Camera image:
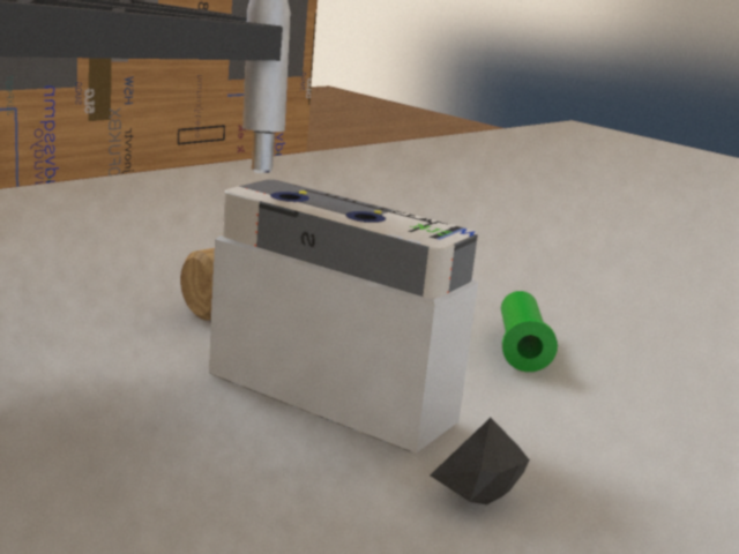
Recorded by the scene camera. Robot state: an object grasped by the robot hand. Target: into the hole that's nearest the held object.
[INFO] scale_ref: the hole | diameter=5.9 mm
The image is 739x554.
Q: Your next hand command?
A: Swing the object's top 7 degrees closer to the camera, pivoting on its bottom. Shift the object 8 mm right and 1 mm farther from the camera. Then push it straight in.
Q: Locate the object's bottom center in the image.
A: x=261, y=172
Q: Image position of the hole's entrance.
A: x=289, y=196
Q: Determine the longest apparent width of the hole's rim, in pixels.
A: 22 px
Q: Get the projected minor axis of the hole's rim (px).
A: 6 px
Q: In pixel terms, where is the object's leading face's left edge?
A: x=254, y=171
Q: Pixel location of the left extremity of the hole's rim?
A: x=278, y=196
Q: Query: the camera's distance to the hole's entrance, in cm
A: 26.7 cm
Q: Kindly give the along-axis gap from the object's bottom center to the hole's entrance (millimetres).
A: 6 mm
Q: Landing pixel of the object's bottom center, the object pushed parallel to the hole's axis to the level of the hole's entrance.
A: x=260, y=195
